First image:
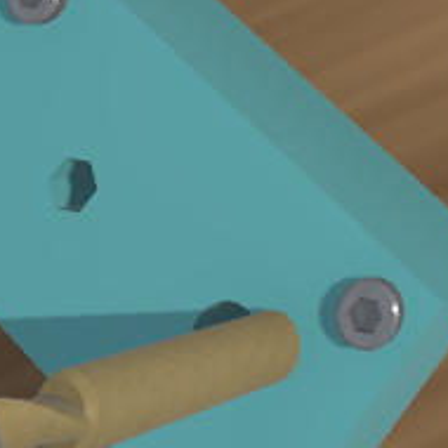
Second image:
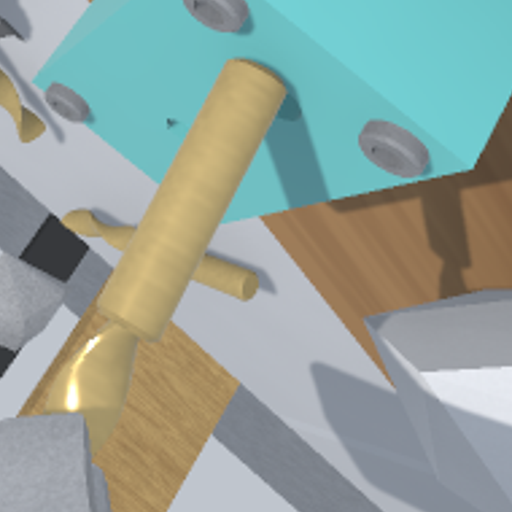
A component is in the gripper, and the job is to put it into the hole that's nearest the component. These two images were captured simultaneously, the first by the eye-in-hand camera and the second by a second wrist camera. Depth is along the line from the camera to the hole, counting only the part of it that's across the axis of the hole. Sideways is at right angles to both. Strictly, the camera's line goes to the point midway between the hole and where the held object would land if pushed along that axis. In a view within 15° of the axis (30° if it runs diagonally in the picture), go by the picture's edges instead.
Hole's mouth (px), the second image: (270, 97)
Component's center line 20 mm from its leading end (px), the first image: (136, 391)
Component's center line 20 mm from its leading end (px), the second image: (167, 245)
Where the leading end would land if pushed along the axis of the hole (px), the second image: (262, 66)
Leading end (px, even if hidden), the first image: (275, 344)
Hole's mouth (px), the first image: (224, 340)
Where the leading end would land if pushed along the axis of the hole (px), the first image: (278, 343)
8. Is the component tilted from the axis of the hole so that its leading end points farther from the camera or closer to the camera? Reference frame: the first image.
Closer
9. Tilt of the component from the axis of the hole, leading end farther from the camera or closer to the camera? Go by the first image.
Closer
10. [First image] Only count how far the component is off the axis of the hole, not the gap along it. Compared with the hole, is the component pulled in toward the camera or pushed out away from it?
Pulled in
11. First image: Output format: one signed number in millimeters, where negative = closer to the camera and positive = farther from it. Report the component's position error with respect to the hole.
-6
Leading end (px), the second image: (259, 71)
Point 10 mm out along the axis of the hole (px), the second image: (222, 171)
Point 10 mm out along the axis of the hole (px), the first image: (175, 362)
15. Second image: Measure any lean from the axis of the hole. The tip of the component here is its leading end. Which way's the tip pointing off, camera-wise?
Toward the camera.
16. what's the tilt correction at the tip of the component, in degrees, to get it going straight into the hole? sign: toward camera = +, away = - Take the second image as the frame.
-10.7°
